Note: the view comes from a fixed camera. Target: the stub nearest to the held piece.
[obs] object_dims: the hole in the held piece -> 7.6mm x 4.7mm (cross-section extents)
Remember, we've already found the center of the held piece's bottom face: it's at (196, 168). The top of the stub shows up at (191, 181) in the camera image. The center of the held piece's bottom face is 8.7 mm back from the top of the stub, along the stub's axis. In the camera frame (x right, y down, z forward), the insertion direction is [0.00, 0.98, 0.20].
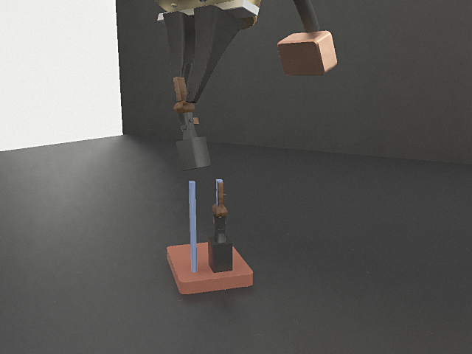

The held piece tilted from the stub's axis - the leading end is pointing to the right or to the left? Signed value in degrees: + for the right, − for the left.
+9.8
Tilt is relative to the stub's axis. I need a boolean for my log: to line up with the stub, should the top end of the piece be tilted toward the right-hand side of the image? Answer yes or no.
yes
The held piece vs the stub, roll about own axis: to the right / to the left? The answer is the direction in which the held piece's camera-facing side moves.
left
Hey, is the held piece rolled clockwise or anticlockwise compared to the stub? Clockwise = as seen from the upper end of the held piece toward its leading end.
clockwise
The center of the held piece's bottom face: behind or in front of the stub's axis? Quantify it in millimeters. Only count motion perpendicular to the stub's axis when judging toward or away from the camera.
Can't tell exactly from this view: somewhere between 4.0 mm in front and 10.0 mm behind. I'd look again from closer, or from another side.
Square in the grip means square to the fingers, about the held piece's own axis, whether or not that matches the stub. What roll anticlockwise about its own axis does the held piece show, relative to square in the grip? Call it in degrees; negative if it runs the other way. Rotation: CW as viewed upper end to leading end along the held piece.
+17.5
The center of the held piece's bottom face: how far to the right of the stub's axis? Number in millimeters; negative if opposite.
+3.5
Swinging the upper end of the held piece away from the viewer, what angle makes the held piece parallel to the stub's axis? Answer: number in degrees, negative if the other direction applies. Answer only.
-11.6
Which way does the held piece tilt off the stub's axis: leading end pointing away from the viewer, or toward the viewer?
toward
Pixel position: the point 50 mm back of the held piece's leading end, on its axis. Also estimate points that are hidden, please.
(183, 101)
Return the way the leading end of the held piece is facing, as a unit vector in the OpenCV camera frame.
[0.19, 0.98, 0.02]
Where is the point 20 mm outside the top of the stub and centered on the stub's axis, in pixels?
(191, 154)
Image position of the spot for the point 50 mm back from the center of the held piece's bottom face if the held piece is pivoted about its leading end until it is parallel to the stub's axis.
(195, 100)
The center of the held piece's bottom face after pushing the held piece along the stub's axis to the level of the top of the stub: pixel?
(196, 180)
